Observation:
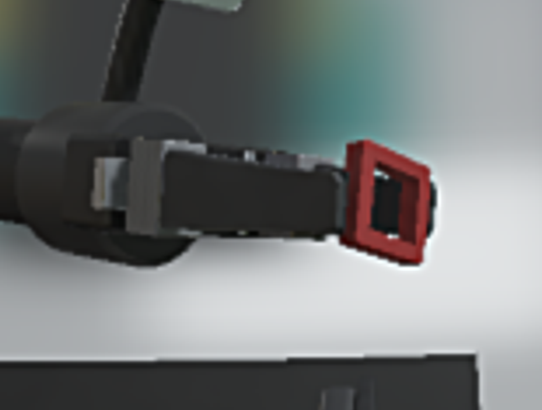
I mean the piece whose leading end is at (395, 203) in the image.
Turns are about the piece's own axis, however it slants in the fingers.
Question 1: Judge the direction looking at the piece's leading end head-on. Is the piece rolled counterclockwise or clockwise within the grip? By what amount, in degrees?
clockwise, 12°
